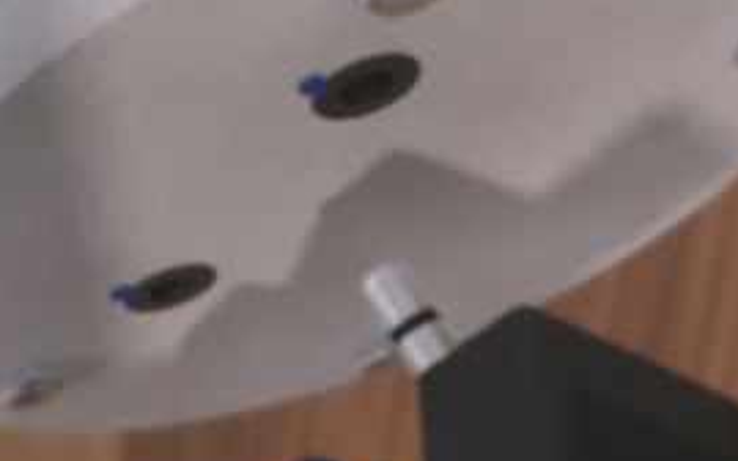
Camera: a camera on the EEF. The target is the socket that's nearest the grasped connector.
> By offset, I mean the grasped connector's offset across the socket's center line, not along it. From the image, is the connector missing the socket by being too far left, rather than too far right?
Yes
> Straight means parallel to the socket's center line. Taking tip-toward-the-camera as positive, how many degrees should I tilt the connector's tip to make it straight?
-7 degrees
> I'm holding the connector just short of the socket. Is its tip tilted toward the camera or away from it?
Toward the camera.
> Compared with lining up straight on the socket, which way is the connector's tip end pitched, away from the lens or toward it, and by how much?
Toward the lens, 7°
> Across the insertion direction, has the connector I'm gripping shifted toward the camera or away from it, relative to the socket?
It has shifted away from the camera.
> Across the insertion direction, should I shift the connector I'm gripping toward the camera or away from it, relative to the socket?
I should shift it toward the camera.
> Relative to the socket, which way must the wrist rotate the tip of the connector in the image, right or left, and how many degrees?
Right, 10 degrees
